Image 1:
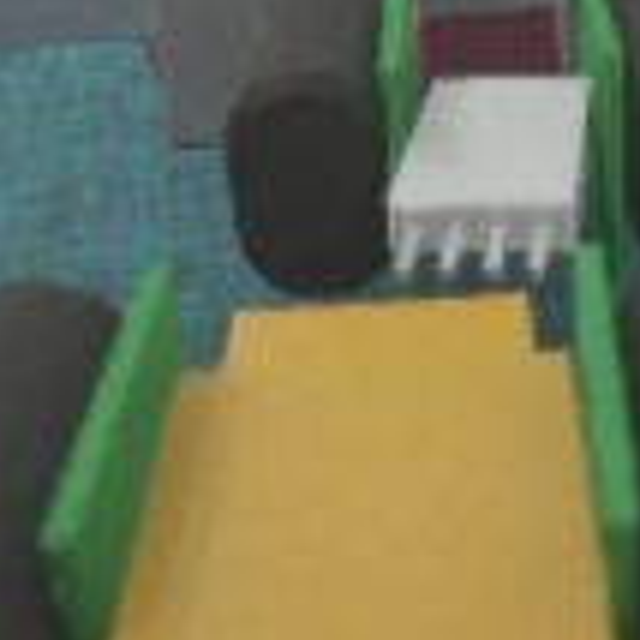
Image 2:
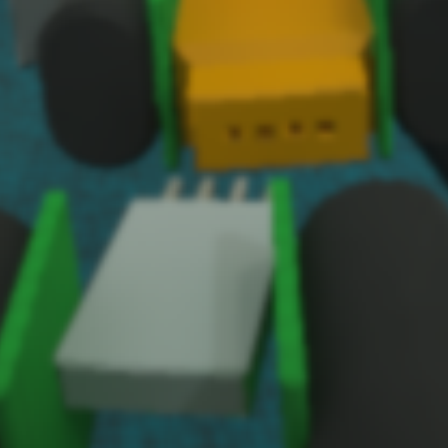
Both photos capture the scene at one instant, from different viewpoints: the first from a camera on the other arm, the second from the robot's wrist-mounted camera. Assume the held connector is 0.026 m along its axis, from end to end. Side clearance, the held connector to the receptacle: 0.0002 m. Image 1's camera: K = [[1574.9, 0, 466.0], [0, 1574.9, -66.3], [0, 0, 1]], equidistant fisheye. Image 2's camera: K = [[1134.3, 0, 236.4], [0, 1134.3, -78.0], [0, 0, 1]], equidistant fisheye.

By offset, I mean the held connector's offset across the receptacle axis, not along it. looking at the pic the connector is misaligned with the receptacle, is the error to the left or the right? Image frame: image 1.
to the right
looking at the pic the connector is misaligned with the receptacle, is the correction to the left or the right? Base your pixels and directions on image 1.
to the left
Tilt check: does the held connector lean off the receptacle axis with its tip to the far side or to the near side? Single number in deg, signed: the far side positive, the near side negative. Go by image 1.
1
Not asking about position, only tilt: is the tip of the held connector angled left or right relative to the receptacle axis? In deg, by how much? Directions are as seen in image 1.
Left, 9°
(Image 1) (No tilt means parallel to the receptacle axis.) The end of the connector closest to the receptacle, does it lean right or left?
It leans left.
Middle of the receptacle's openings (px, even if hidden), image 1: (386, 359)
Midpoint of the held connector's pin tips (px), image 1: (468, 276)
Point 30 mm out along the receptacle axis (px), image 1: (397, 130)
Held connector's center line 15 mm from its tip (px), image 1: (497, 164)
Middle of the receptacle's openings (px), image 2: (280, 131)
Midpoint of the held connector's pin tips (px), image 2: (225, 183)
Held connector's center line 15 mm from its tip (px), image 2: (187, 290)
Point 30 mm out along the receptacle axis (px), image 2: (295, 342)
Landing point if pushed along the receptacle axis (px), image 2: (227, 135)
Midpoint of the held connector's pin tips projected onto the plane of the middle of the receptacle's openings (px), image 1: (471, 355)
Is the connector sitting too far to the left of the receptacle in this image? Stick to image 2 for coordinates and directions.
Yes
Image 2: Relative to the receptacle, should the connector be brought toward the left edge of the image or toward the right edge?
It should be brought toward the right edge.
